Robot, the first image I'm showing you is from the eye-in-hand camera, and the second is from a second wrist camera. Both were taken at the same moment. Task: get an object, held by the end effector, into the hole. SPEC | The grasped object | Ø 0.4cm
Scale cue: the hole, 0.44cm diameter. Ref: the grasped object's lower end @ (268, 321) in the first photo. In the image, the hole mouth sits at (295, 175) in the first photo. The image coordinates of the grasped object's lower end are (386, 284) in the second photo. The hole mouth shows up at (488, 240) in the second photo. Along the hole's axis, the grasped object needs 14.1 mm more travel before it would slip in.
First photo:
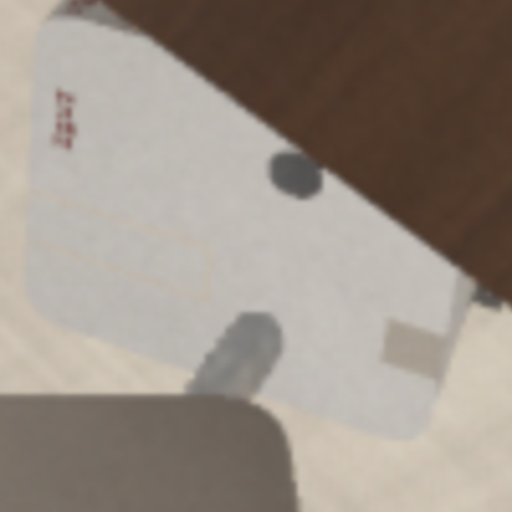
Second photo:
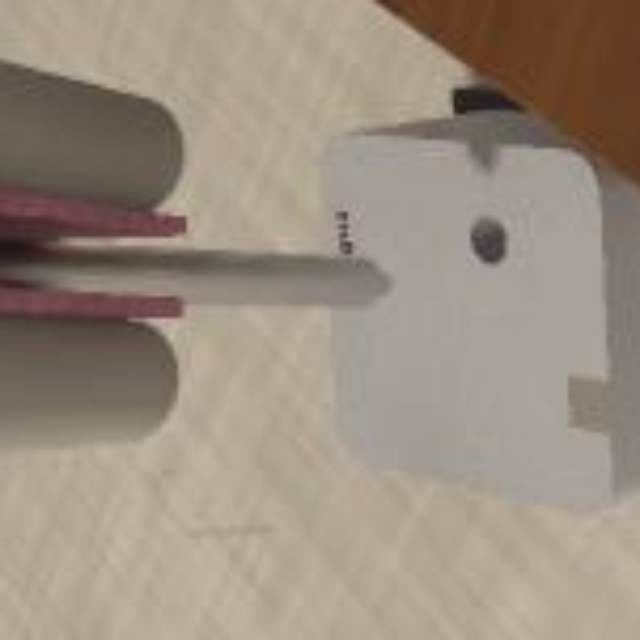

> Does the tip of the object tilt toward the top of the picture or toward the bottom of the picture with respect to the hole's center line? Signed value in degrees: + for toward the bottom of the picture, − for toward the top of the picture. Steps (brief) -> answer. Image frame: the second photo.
Tip at (386, 284)
30 mm back along its center line: (23, 270)
If it were straight, that would be at (34, 375)
The difference has a component of 103.8 px toward the top of the picture
At about 15.48 px/mm, that's 103.8 / 15.48 = 6.7 mm
Its rear end leans asin(6.7 / 30) = 13° that way, so its tip points toward the bottom of the picture
Final answer: 13
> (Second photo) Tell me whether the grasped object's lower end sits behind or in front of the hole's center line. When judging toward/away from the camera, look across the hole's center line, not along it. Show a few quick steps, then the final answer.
The second photo: tip at (386, 284), hole at (488, 240)
The first photo: tip at (268, 321), hole at (295, 175)
Let g be the gap along the axis, d the offset away from the second photo's camera, and s the offset downward in the second photo
s ≈ 1.4 mm
In the second photo it looks 8.6 mm out along the axis: 0.72 g + 0.7 d = 8.6
In the first photo it looks 2.6 mm across the axis (right is positive): -0.87 d + 0.49 s = 2.6
Solving: g = 14.1 mm, d = -2.2 mm
Final answer: In front
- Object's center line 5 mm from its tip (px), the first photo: (243, 357)
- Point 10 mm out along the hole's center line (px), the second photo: (402, 261)
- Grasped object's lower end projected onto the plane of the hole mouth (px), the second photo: (510, 251)
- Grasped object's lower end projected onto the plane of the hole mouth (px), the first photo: (326, 193)
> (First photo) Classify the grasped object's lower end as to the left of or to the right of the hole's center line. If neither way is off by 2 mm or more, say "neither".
Right
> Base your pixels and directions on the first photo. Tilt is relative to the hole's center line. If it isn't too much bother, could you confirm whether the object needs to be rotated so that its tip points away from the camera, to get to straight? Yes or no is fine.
No
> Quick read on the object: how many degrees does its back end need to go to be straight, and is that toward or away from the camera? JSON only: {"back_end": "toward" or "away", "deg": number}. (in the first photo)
{"back_end": "away", "deg": 12}
